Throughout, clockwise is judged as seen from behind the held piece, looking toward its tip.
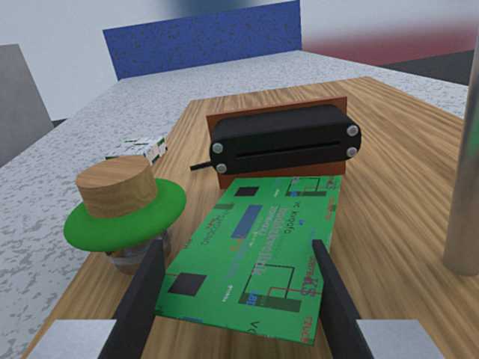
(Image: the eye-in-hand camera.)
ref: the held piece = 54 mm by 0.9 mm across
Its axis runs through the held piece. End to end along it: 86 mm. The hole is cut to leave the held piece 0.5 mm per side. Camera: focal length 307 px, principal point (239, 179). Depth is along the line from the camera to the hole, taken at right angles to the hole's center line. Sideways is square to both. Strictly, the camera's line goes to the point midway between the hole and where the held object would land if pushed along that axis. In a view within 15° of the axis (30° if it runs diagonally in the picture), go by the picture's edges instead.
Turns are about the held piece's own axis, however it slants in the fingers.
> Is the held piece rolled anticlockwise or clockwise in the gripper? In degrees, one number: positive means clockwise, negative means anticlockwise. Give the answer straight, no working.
-13
